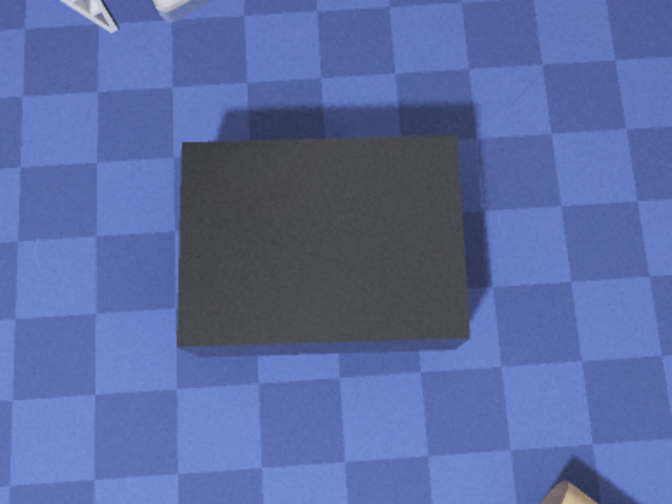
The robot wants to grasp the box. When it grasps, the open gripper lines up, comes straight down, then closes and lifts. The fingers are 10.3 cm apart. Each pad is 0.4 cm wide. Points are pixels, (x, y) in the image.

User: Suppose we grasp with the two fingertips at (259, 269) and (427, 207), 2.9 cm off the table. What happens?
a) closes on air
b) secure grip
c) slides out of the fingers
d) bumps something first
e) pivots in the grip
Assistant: d
